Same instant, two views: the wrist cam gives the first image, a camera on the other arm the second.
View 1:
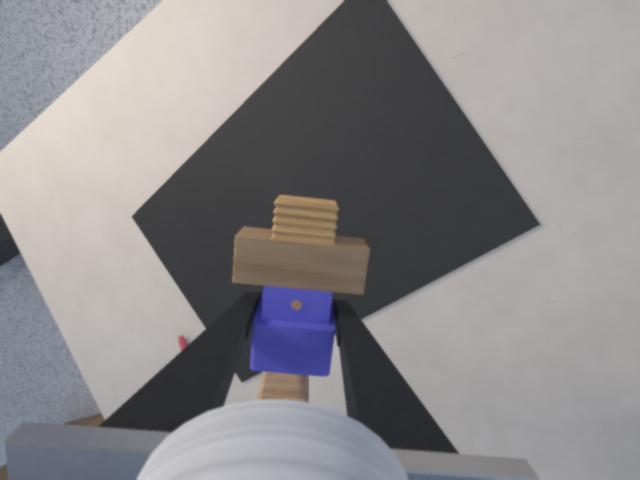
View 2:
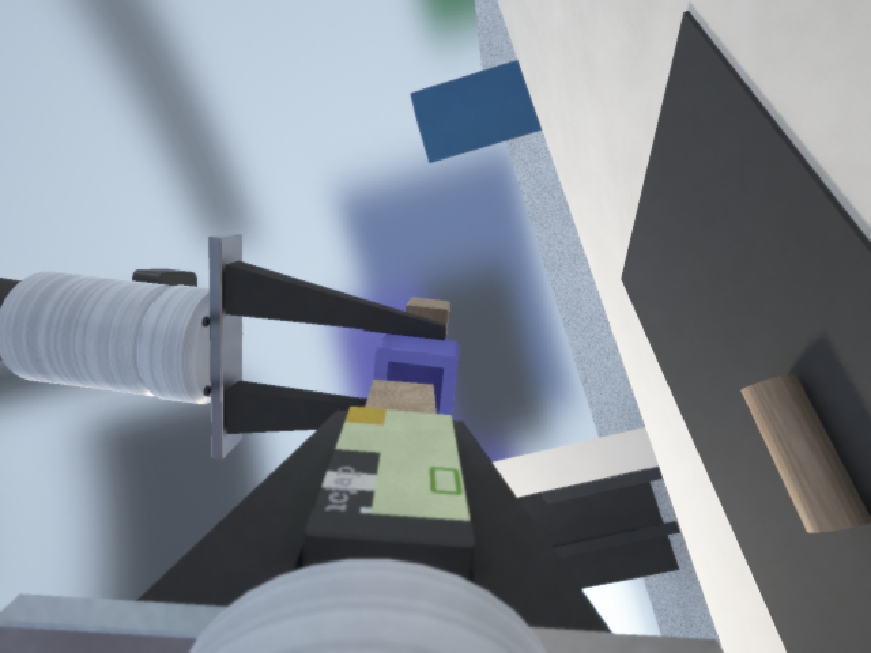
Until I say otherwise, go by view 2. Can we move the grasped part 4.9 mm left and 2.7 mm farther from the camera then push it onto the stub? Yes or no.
No. Tilt the grasped part's back end 6° left and 3° farther from the camera, pivoting on its leading end. Then make that move, and guide it straight on.
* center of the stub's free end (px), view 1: [284, 383]
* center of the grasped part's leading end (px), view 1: [291, 352]
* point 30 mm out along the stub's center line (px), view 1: [285, 330]
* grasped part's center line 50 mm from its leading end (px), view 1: [301, 255]
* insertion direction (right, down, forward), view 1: [-0.05, 0.94, 0.33]
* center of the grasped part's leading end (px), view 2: [413, 390]
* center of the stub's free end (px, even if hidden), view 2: [400, 408]
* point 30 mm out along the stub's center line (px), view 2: [402, 384]
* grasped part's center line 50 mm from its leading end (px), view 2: [423, 354]
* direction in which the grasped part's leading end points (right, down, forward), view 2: [-0.07, 0.26, -0.96]
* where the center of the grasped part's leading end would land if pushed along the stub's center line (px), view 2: [413, 402]
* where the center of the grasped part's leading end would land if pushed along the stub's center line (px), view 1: [291, 376]
